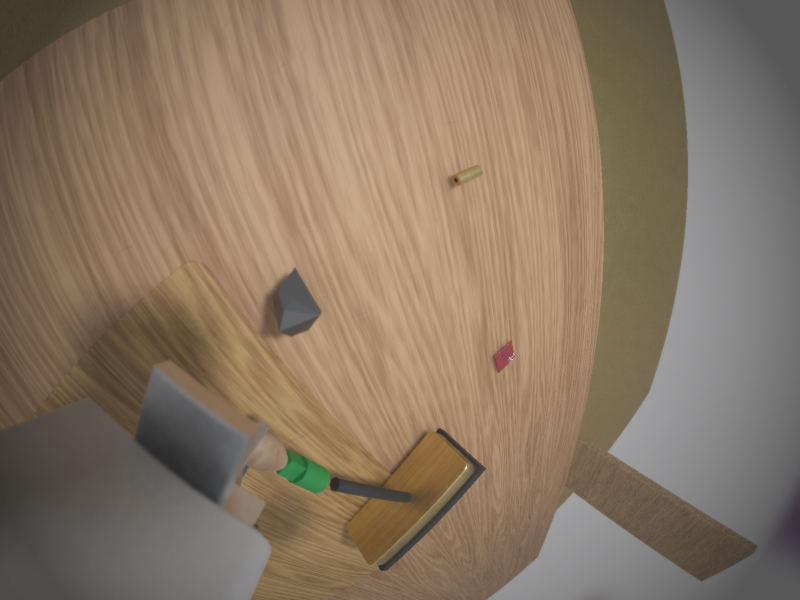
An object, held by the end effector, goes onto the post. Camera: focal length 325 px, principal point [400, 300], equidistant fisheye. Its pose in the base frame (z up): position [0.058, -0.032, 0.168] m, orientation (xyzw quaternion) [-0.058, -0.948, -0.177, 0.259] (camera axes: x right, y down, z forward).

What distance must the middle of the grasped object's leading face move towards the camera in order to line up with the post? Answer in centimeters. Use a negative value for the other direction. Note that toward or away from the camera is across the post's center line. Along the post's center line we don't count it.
0.16

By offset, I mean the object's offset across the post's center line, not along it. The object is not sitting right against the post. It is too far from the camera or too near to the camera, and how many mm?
Too far from the camera, by 1.6 mm.

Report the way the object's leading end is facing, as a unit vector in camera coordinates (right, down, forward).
[0.49, 0.67, 0.56]

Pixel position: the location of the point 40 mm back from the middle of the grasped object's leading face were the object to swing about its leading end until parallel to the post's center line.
[253, 461]

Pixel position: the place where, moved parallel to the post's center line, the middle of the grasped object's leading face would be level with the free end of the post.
[332, 483]

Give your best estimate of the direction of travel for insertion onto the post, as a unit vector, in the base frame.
[-0.70, 0.72, 0.00]

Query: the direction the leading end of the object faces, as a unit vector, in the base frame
[-0.55, 0.83, 0.01]

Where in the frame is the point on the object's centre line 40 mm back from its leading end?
[262, 450]

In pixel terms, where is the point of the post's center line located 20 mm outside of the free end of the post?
[305, 476]

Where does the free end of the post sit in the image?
[334, 484]

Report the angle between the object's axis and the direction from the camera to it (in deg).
46°

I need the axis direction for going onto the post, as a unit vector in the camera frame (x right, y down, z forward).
[0.61, 0.53, 0.59]

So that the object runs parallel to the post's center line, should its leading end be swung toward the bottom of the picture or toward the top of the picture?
up

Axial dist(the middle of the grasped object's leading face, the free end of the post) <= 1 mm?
no

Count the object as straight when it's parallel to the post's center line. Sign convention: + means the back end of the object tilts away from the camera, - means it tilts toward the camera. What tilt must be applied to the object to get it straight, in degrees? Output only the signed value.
+6

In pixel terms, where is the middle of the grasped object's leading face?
[319, 480]
